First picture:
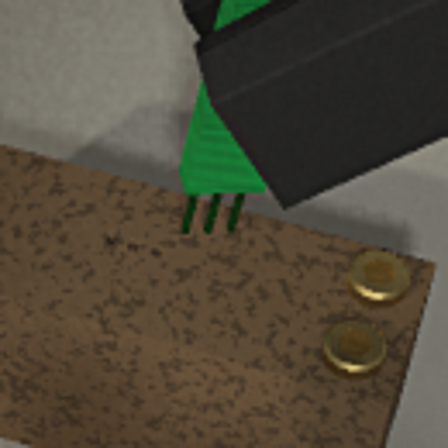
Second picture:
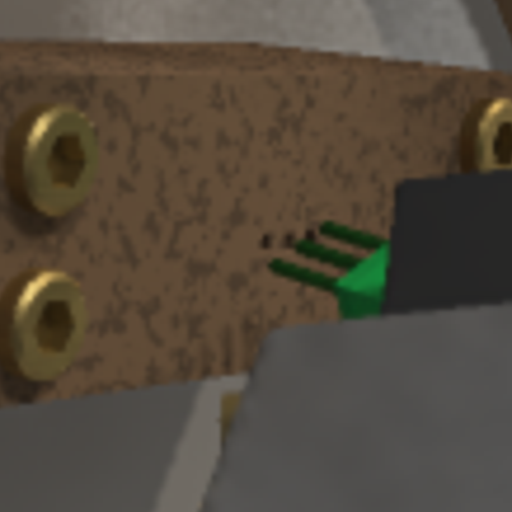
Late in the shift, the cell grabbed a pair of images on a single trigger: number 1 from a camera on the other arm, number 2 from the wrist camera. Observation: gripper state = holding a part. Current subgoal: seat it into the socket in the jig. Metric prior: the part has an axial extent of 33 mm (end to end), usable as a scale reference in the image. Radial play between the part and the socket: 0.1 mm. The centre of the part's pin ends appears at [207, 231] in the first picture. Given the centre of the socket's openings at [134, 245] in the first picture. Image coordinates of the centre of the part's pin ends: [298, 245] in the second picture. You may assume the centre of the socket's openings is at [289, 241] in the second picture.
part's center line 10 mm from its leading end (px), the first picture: [226, 161]
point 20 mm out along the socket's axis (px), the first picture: [147, 117]
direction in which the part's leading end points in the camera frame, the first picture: [-0.13, 0.54, 0.83]
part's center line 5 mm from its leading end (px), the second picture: [355, 264]
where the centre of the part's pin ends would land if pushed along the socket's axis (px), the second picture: [219, 233]
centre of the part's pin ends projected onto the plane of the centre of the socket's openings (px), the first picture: [201, 270]
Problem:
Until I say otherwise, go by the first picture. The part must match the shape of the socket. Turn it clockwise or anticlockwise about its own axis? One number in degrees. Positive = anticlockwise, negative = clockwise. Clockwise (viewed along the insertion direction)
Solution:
-28
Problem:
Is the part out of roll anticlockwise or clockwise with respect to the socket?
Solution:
anticlockwise
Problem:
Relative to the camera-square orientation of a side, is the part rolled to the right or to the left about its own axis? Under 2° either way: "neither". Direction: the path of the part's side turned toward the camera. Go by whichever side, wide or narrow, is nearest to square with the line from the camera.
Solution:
right
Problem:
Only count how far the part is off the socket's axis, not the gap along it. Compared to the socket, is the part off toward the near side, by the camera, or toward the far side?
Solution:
Toward the near side, 2.5 mm.
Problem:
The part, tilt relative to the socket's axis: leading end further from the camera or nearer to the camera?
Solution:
nearer
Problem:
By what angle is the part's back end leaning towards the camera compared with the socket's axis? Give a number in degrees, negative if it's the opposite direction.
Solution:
-6
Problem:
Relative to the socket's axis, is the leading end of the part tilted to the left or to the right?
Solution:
left
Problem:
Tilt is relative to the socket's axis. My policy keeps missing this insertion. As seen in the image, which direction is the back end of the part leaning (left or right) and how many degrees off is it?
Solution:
Right, 6 degrees
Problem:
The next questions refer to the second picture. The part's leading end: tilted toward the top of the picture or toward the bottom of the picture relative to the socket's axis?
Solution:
up
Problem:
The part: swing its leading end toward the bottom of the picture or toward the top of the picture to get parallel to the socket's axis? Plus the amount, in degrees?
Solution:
down, 7°
